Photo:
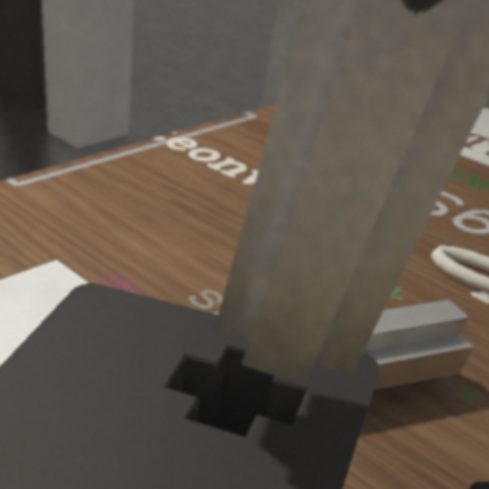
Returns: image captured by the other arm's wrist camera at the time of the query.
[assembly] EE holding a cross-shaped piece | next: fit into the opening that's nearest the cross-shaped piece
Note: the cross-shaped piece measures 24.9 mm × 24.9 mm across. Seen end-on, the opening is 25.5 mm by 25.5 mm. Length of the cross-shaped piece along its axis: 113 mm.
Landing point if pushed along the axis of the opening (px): [272, 399]
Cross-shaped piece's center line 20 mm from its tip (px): [328, 229]
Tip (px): [287, 335]
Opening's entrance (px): [237, 387]
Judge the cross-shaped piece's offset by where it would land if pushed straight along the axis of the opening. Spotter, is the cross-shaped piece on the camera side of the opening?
Yes
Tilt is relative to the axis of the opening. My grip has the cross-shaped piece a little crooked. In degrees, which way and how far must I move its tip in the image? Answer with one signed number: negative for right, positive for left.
-6°
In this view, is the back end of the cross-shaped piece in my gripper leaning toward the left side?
No
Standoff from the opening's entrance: 14.5 mm
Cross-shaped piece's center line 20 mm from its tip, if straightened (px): [314, 227]
